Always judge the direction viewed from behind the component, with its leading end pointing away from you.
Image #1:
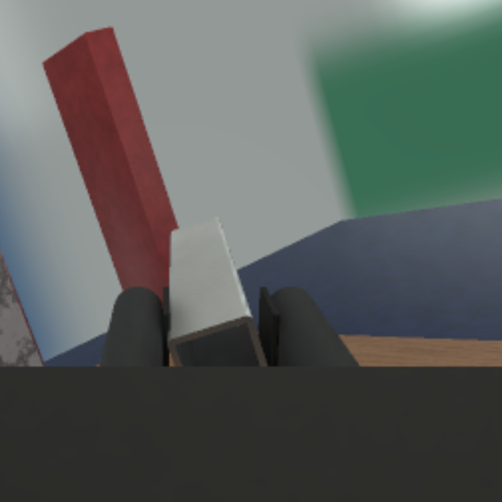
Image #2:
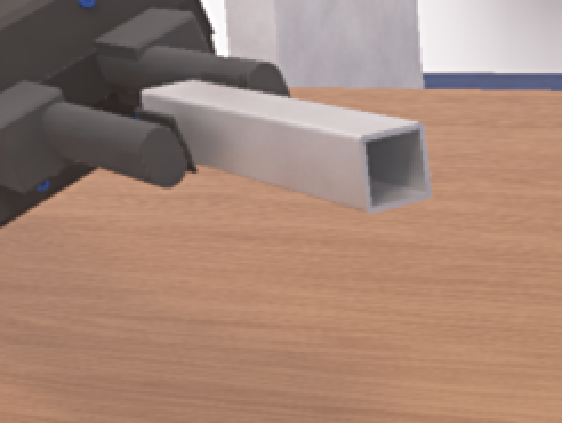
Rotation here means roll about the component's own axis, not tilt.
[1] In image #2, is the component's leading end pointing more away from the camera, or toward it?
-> Toward

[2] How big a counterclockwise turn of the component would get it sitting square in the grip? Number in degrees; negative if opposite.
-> -19

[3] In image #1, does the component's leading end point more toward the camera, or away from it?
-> Away

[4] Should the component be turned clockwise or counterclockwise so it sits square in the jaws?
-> Clockwise
